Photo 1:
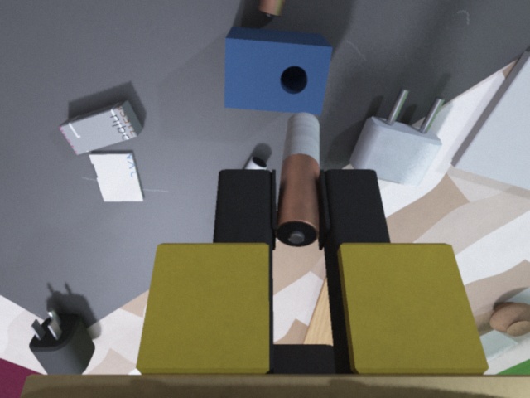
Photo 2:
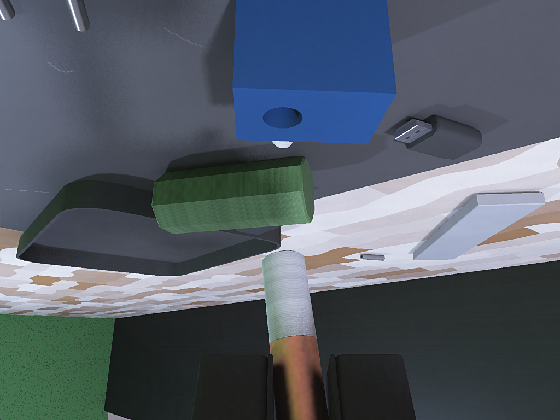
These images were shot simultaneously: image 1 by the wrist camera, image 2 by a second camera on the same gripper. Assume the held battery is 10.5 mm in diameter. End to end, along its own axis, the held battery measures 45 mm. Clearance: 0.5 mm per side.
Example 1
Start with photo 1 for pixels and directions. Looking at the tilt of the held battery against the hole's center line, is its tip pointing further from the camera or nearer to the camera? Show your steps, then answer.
Tip at [302, 125]
30 mm back along its center line: [298, 192]
If it were straight, that would be at [313, 170]
The difference has a component of 19.6 px further from the camera
At about 3.35 px/mm, that's 19.6 / 3.35 = 5.9 mm
Its back end leans asin(5.9 / 30) = 11° that way, so its tip points nearer to the camera
So: Nearer
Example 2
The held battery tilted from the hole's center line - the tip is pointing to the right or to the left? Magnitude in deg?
10° right
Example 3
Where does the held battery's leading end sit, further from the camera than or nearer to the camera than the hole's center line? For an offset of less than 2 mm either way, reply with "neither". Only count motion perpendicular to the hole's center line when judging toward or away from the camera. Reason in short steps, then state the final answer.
Photo 1: tip at [302, 125], hole at [293, 80]
Photo 2: tip at [282, 259], hole at [282, 118]
Let g be the gap along the axis, d the offset away from photo 1's camera, and s the offset to the right in photo 1
s ≈ -0.9 mm
In photo 1 it looks 14.2 mm out along the axis: 0.26 g + 0.97 d + 0.01 s = 14.2
In photo 2 it looks 33.9 mm out along the axis: 0.86 g - 0.49 d + 0.15 s = 33.9
Solving: g = 41.6 mm, d = 3.5 mm
So: Further
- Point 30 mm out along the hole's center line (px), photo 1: [300, 103]
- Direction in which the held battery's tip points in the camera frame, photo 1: [0.11, -0.73, 0.68]
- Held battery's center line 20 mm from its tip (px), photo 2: [293, 341]
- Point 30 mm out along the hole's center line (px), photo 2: [283, 218]
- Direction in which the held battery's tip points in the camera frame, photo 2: [-0.11, -0.84, 0.53]
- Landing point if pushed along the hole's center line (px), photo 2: [282, 111]
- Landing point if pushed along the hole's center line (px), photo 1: [293, 88]
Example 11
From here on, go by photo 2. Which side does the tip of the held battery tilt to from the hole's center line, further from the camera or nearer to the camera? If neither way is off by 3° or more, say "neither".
Further
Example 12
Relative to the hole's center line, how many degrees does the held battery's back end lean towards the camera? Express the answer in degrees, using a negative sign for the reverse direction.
14
